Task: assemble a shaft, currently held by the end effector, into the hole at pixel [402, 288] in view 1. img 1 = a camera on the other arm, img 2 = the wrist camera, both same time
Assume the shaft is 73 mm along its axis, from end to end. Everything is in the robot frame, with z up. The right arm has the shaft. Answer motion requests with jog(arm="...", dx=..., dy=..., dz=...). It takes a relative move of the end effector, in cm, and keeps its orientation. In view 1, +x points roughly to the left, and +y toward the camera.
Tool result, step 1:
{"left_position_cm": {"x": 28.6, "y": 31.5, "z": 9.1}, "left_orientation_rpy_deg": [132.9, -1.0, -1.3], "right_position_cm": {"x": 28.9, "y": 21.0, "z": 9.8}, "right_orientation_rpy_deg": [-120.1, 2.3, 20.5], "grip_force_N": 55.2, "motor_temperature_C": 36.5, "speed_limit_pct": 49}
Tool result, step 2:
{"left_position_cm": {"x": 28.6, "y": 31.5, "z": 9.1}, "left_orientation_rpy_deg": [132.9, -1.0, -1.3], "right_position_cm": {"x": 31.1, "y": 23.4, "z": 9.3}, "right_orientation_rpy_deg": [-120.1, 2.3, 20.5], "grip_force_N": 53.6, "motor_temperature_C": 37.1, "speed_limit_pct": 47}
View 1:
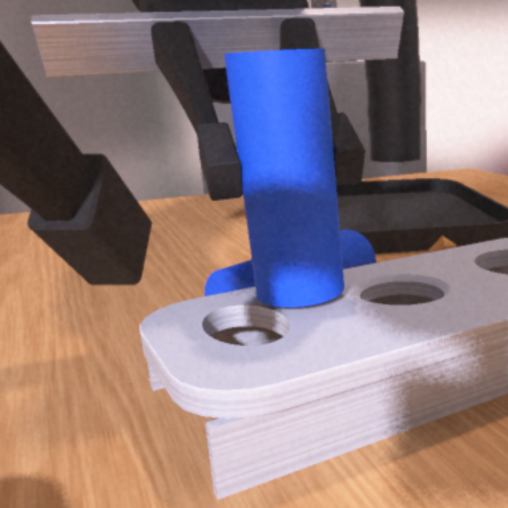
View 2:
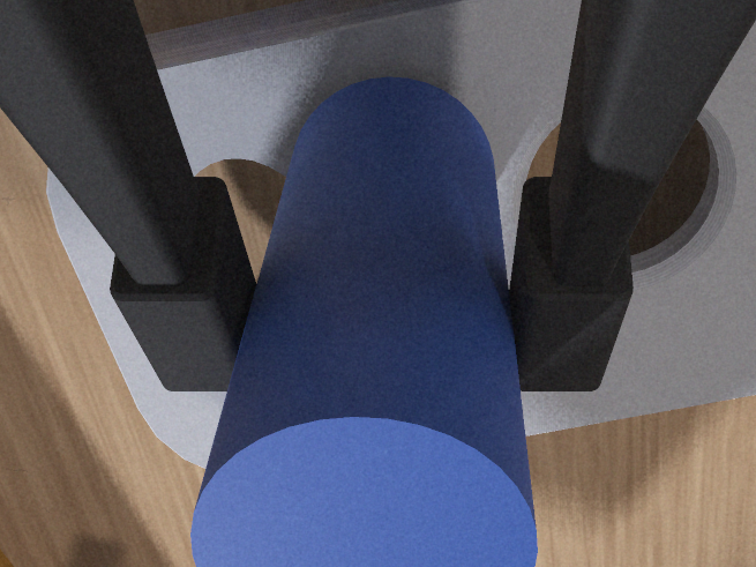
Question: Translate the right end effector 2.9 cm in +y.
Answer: jog(arm="right", dx=0.0, dy=2.9, dz=0.0)
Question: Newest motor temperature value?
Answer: 37.1 C
